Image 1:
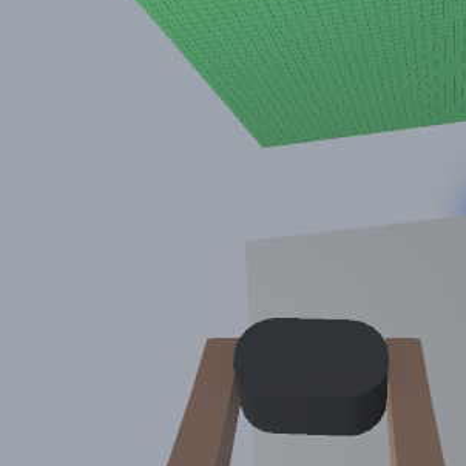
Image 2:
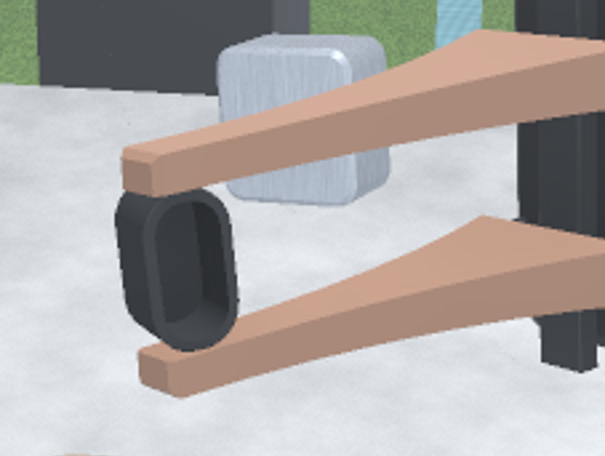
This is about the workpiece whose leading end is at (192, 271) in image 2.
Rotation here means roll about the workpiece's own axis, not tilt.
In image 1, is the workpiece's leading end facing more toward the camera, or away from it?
away
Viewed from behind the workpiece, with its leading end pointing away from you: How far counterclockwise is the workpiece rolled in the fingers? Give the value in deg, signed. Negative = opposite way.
-3
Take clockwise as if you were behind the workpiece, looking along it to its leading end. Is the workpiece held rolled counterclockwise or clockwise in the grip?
clockwise
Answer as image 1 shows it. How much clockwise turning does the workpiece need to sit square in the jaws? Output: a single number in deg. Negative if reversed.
-3
